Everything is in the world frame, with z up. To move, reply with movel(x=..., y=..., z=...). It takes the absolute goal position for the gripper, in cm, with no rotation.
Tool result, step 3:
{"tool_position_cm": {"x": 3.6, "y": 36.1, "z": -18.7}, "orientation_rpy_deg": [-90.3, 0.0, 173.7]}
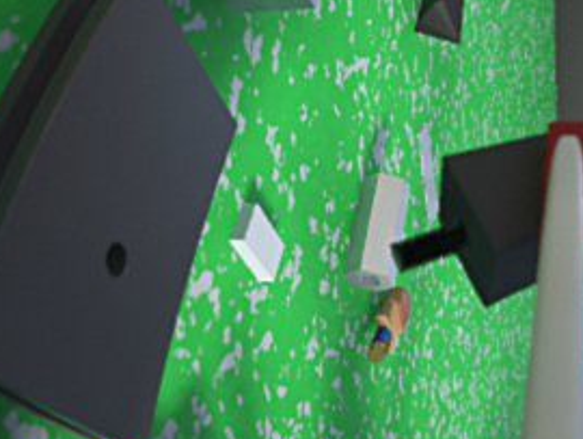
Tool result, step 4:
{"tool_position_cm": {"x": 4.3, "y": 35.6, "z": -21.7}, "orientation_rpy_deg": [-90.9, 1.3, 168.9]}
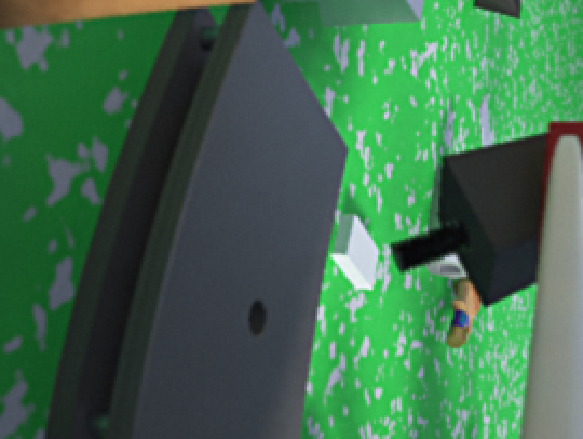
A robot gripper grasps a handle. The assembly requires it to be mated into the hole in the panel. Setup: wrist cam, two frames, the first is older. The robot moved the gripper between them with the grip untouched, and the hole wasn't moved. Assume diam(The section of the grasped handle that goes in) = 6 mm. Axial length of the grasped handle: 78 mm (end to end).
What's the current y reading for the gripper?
35.6

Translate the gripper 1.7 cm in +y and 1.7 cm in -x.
movel(x=2.6, y=37.3, z=-21.7)

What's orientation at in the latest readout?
[-90.9, 1.3, 168.9]

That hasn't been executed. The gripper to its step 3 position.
movel(x=3.6, y=36.1, z=-18.7)
